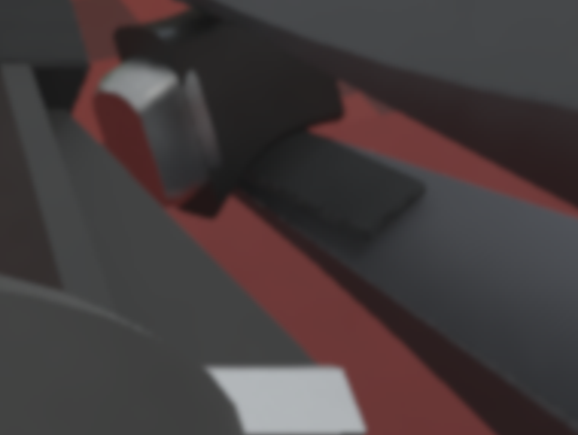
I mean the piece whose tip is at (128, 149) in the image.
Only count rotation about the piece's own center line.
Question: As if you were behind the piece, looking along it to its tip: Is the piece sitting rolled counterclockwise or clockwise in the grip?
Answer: Clockwise
